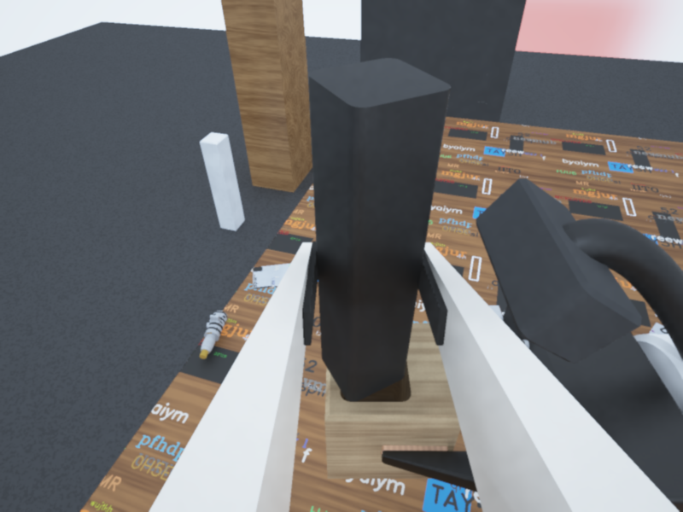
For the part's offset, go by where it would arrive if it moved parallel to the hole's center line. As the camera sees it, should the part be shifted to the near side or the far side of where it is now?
the near side

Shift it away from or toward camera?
Toward

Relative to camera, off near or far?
Far

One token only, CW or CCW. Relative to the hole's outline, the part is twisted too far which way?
CCW

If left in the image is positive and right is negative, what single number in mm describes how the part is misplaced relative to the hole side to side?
+5 mm

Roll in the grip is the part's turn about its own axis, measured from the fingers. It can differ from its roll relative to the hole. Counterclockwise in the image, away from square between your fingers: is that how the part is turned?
Yes

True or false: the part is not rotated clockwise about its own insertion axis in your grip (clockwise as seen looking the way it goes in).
True
